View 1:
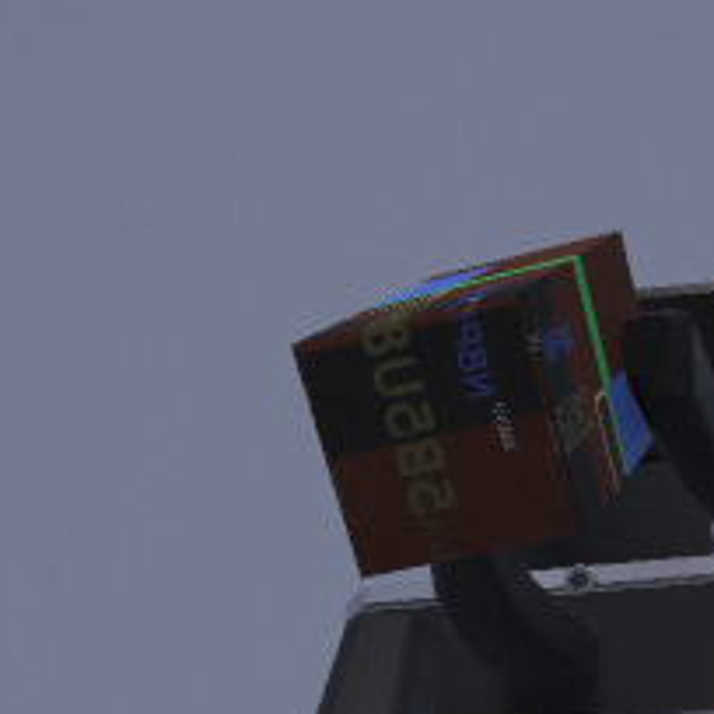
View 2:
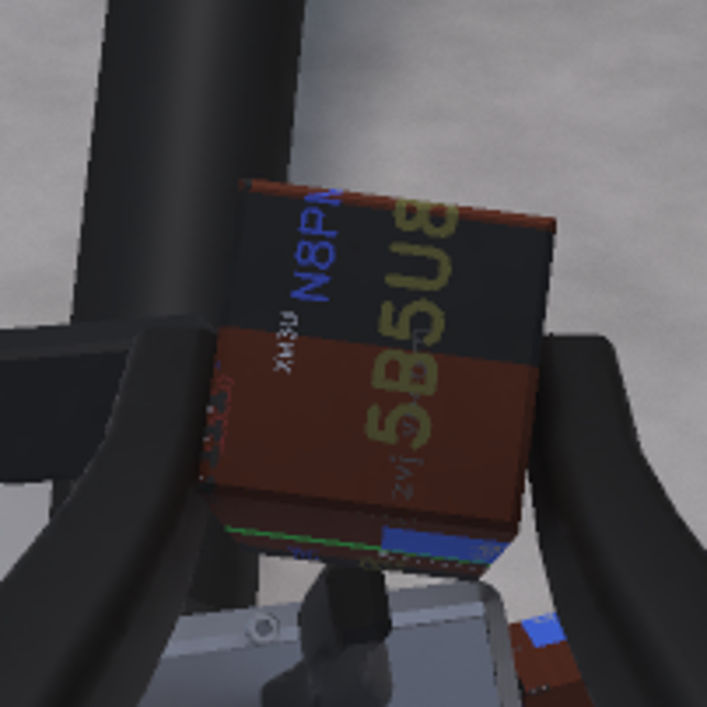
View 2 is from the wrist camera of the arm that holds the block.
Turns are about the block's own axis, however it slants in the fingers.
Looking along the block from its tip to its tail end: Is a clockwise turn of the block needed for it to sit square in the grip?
Yes
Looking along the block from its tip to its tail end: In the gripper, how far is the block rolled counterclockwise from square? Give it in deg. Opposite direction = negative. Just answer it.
6
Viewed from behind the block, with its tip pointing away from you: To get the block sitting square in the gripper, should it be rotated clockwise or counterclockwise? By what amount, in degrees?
Counterclockwise, 6 deg
